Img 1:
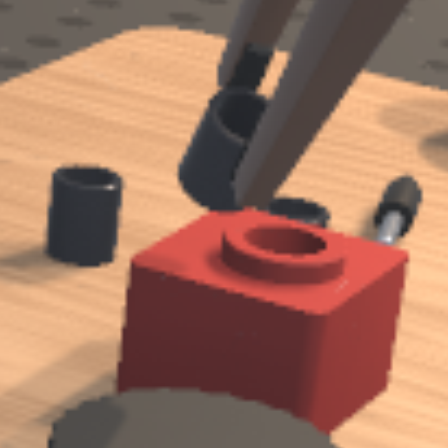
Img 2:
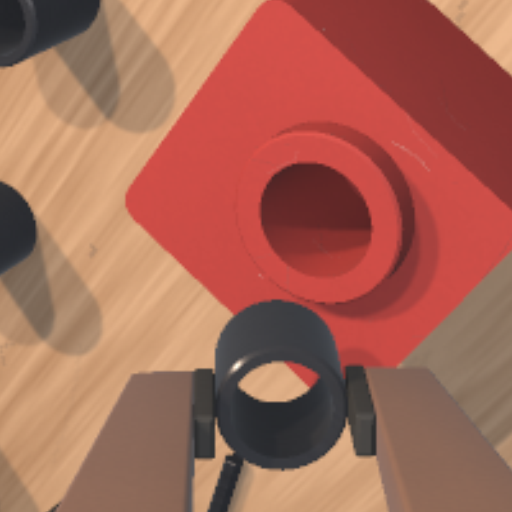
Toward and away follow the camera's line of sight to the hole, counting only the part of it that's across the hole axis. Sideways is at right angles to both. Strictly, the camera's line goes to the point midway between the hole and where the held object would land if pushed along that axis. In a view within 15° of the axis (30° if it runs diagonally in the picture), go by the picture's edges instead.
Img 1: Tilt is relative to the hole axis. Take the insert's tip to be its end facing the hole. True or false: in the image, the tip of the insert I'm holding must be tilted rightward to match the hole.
True

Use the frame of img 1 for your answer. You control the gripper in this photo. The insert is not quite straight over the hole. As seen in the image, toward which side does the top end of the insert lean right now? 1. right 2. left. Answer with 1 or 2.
1

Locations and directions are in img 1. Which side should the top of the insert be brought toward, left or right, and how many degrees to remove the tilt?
Left, 14°

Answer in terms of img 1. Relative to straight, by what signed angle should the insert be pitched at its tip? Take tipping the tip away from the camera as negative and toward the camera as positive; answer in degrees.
+26°

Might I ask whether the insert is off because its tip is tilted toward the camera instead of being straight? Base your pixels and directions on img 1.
No

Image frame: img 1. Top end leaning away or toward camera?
toward

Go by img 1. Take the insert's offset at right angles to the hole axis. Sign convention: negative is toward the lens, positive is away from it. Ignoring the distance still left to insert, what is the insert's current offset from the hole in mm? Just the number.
-3.3

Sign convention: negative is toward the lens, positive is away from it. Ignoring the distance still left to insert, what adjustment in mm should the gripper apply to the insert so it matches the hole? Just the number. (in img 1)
3.3

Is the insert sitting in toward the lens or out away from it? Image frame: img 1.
in

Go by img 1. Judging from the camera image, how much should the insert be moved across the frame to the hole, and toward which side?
13.5 mm toward the right

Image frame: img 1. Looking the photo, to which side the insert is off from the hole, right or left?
Left

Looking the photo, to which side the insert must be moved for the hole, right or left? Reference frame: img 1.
Right
